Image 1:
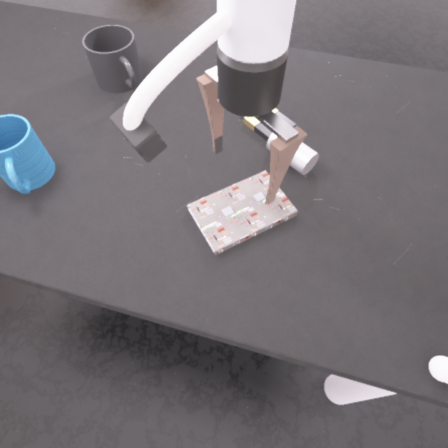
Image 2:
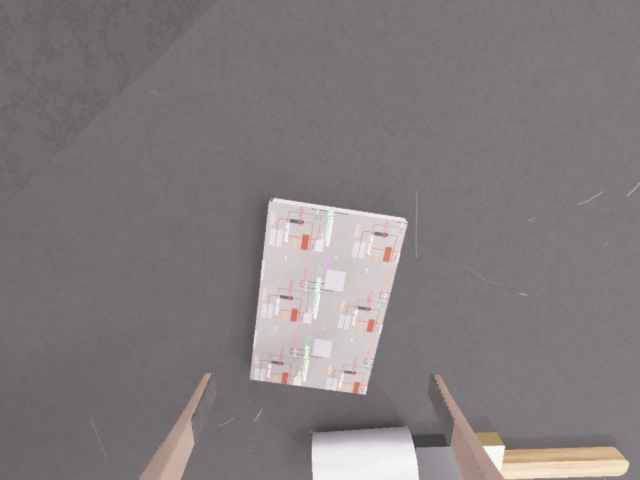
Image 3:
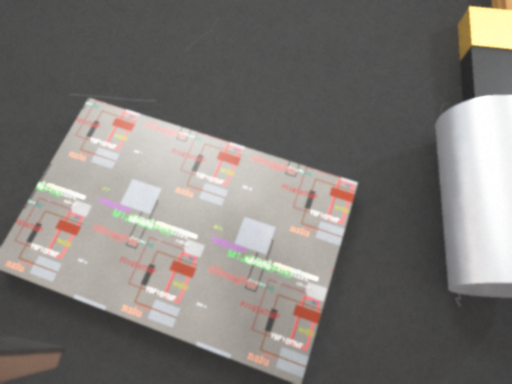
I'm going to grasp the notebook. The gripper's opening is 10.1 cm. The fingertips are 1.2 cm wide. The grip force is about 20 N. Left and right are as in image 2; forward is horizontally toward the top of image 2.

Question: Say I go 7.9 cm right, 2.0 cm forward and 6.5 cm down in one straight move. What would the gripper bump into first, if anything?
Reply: Nothing
